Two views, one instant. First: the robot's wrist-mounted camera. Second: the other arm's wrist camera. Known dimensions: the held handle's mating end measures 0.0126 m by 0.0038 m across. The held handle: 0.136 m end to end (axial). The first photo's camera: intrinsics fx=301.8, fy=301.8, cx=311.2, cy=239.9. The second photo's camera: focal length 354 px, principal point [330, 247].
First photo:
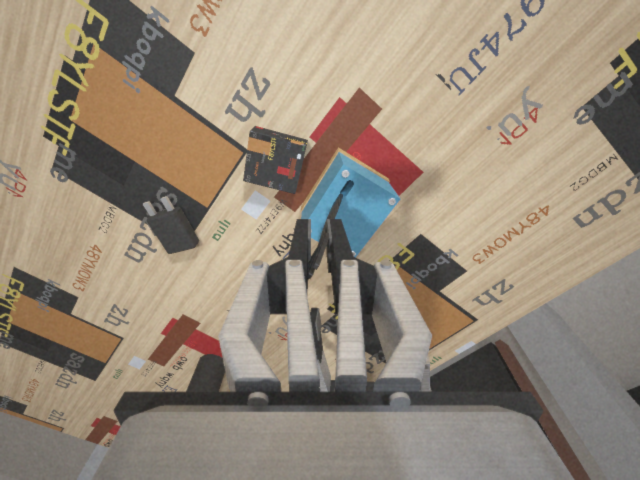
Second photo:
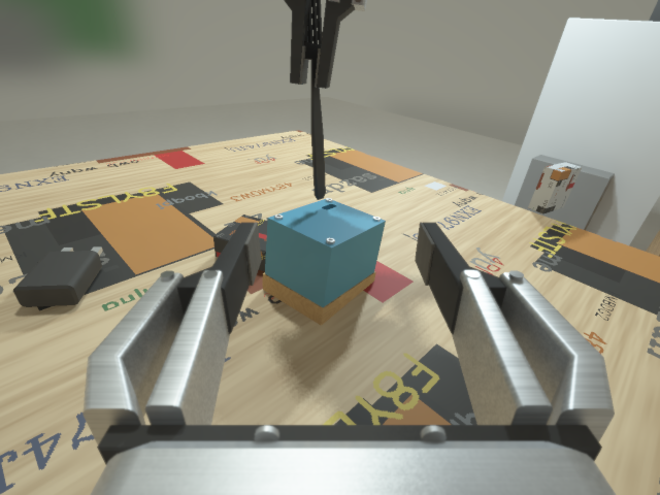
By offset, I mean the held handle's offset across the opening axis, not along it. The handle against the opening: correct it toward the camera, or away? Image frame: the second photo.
away
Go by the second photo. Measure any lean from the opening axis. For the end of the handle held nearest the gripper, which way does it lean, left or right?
left
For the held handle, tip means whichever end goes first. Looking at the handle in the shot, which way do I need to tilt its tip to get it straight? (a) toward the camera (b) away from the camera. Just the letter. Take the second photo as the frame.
b
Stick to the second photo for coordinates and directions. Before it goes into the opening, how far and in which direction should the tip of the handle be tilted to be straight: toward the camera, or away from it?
6.6° away from the camera
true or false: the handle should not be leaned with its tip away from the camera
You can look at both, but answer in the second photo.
false
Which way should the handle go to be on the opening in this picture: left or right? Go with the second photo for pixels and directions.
right
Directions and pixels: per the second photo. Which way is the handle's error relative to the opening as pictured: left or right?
Left
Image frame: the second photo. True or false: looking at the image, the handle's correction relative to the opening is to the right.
True
